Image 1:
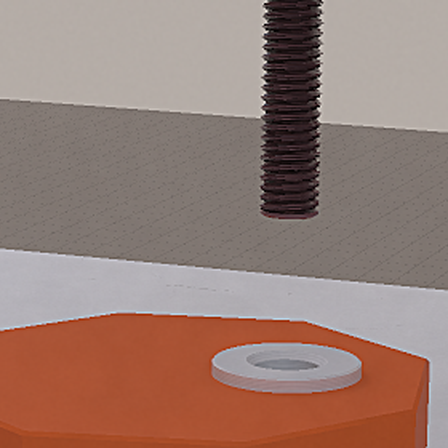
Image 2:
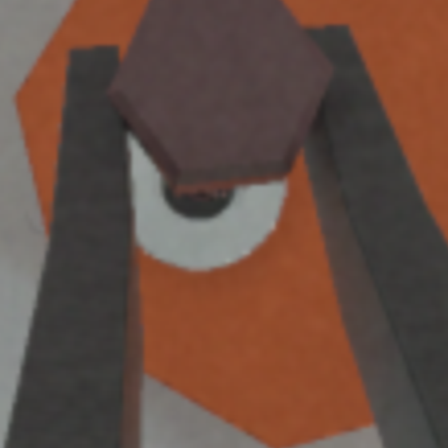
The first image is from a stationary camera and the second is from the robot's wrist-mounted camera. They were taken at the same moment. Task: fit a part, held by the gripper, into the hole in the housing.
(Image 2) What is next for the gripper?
It's lined up and straight, so push it straight in.
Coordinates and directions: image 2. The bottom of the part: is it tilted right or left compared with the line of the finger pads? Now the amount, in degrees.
0°
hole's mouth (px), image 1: [286, 360]
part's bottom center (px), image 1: [289, 214]
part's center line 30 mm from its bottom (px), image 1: [292, 58]
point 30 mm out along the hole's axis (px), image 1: [289, 210]
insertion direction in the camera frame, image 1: [-0.02, 0.94, 0.34]
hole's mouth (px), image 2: [199, 181]
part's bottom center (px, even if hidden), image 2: [204, 162]
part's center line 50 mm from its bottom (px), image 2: [215, 108]
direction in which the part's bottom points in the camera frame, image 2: [-0.05, 0.13, 0.99]
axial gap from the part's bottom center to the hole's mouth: 29.3 mm
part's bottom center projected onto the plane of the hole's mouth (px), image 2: [199, 181]
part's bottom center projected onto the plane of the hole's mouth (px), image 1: [286, 359]
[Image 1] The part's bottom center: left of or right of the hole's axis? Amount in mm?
left, 0.1 mm
